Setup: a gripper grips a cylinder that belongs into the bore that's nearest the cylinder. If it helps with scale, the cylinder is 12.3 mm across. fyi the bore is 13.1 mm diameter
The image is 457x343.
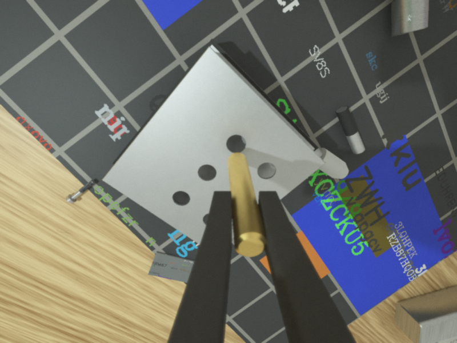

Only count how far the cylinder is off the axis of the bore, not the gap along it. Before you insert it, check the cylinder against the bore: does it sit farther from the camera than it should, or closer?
Farther

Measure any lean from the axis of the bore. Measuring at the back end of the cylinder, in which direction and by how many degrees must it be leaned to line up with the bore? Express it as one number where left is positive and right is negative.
+2.3°

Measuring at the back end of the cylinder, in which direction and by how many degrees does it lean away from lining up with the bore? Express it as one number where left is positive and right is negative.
-2.3°
